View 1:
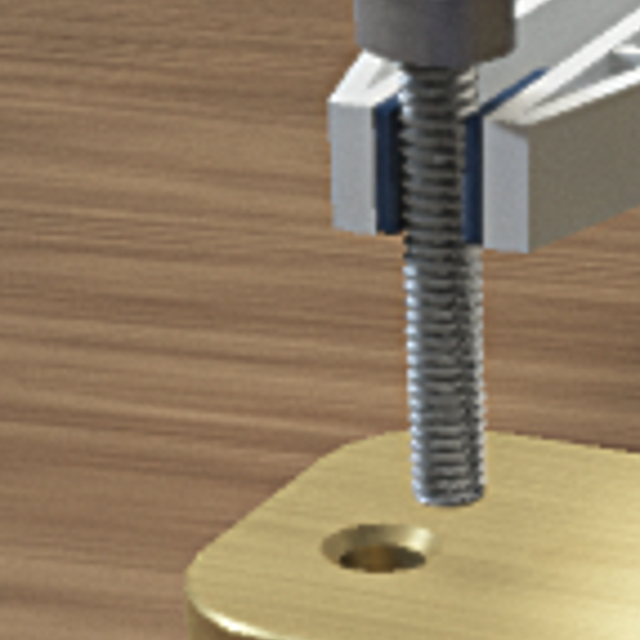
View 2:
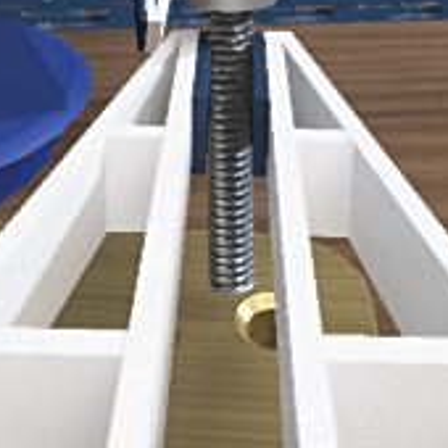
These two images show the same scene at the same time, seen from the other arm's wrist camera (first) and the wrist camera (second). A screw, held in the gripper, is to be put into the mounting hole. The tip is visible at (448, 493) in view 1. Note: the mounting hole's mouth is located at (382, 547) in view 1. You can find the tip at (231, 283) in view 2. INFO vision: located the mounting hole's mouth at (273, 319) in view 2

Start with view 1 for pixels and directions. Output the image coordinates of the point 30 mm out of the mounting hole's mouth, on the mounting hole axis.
(372, 184)

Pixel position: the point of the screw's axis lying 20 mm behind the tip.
(442, 259)

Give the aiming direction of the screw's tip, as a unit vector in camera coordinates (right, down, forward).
[-0.06, 0.84, 0.54]

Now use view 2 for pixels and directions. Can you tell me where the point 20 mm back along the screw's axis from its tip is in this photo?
(231, 129)

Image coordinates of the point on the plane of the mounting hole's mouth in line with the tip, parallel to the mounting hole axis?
(230, 321)

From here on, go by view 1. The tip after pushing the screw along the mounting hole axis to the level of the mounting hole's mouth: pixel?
(449, 554)

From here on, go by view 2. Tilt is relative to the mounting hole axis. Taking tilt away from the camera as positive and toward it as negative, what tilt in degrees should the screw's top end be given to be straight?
-6°

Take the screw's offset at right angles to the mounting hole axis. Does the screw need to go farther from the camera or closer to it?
Farther from the camera, by 0.7 mm.

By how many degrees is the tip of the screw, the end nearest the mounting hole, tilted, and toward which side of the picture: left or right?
2° to the right

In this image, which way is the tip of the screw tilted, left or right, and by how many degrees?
Right, 2 degrees

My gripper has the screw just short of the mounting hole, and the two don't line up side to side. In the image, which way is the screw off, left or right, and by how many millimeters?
Left, 5.5 mm

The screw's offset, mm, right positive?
-5.5 mm
